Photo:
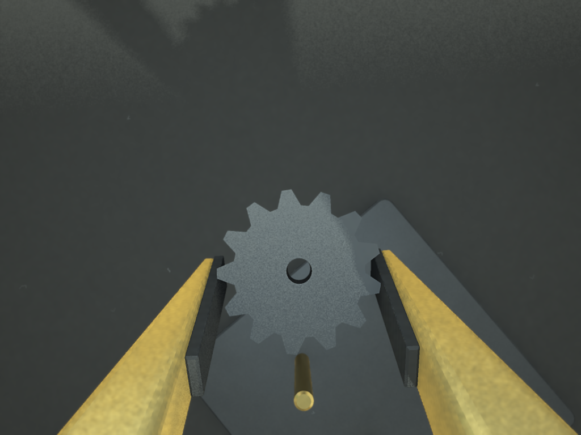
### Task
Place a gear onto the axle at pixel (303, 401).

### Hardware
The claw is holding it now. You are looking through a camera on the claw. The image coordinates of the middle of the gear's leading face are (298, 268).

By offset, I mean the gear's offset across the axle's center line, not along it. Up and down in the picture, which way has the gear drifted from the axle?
Up

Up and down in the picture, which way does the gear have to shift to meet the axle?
Down

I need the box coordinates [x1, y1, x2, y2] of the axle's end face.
[296, 394, 311, 409]

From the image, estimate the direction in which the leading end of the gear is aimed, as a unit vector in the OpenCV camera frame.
[0.01, 0.07, 1.00]

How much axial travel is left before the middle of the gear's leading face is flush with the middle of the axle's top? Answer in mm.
11.7 mm
